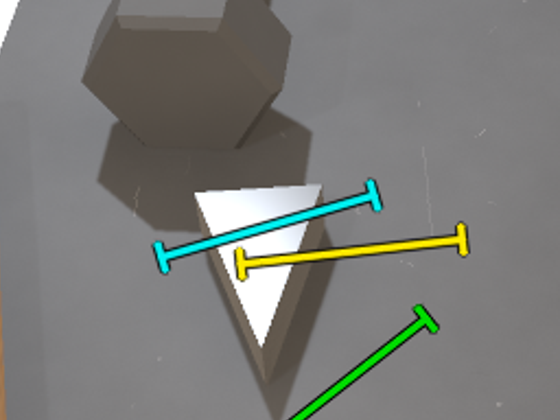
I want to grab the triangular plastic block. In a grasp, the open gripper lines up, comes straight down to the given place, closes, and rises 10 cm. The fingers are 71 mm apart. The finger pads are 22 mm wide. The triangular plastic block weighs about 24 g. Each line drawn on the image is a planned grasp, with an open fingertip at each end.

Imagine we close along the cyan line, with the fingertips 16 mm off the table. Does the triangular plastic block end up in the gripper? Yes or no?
Yes
